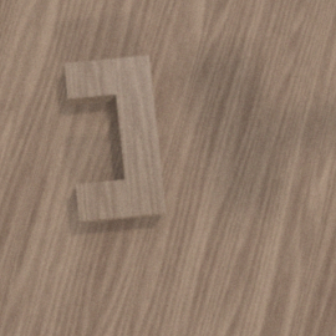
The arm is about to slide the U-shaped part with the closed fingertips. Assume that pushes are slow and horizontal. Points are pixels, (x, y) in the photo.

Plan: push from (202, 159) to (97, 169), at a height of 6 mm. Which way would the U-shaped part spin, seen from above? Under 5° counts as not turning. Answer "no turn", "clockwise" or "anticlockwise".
clockwise
